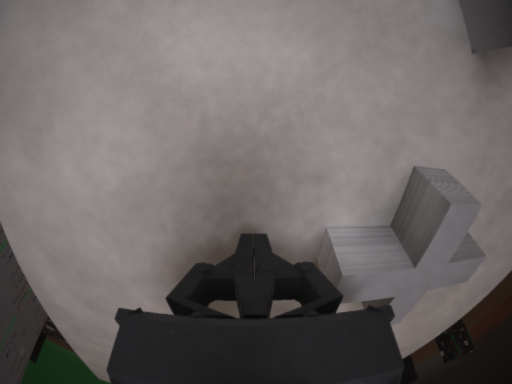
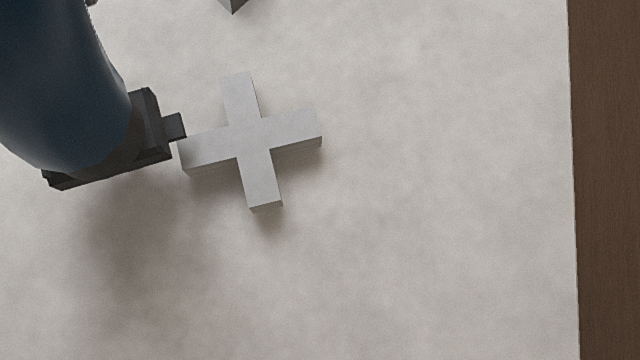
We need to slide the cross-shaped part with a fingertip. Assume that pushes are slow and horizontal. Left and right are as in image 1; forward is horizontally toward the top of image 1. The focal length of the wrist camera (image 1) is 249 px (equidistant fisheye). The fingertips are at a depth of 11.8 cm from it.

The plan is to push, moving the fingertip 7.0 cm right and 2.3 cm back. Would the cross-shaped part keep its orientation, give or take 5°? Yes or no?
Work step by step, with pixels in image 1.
The push goes from [253, 246] to [372, 268].
In image 1, it goes mostly right.
The center of mass is at [409, 259]. Projected to the push's height, it's at [407, 254].
The push's line passes below the center of mass.
Pushing right, below the center of mass, turns it counterclockwise.
Answer: No

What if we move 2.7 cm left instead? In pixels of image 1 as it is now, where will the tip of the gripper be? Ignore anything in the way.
[199, 245]

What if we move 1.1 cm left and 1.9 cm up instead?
[229, 276]
